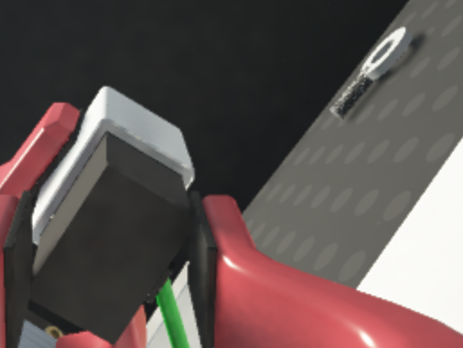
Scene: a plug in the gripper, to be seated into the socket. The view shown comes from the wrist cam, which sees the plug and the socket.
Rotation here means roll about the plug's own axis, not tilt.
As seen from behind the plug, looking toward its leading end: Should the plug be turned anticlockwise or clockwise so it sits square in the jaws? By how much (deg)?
anticlockwise, 31°
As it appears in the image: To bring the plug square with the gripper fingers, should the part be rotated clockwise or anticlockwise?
anticlockwise
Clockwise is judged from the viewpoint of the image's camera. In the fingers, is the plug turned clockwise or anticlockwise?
clockwise
